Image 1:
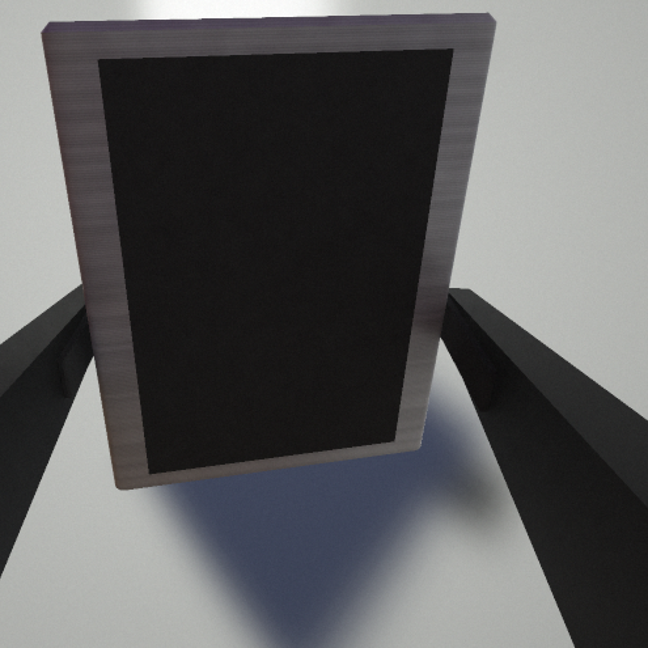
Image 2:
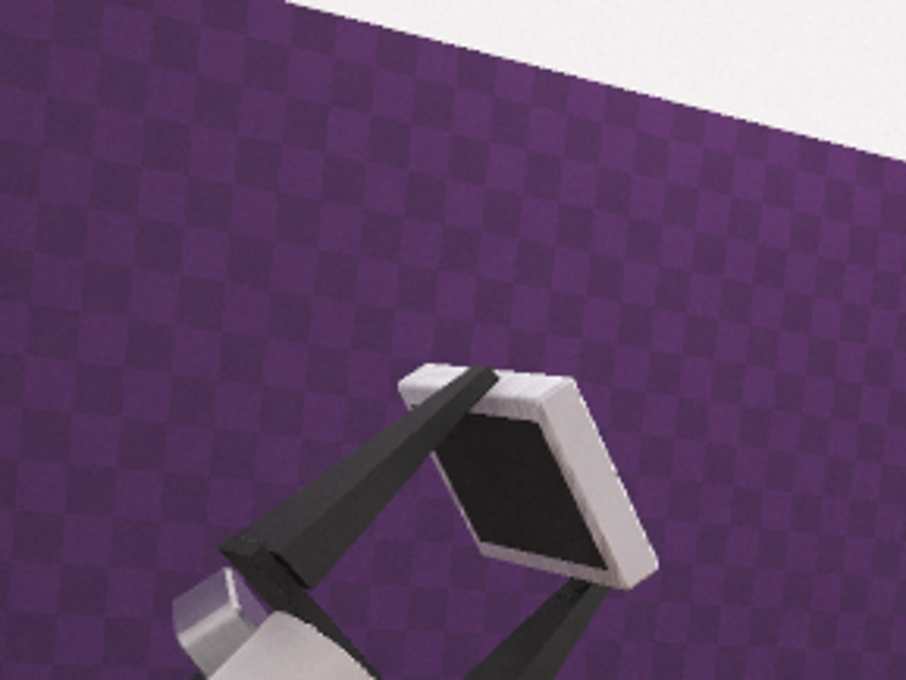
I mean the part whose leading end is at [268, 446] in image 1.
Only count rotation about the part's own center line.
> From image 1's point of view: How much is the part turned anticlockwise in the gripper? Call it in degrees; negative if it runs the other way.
12.1

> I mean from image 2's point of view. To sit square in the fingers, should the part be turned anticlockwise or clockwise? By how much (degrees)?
Anticlockwise, 12.1°

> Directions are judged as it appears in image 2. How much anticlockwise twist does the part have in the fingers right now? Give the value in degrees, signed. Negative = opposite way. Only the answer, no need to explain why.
-12.1
